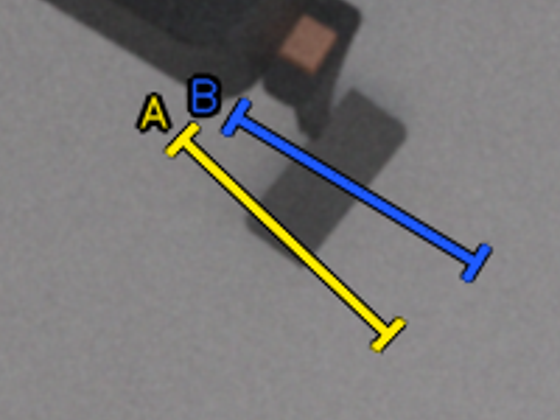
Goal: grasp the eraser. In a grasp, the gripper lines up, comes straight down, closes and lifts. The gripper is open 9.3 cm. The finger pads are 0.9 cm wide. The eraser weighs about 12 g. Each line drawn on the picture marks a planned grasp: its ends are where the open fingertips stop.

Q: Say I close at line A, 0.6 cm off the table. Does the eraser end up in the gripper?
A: Yes.
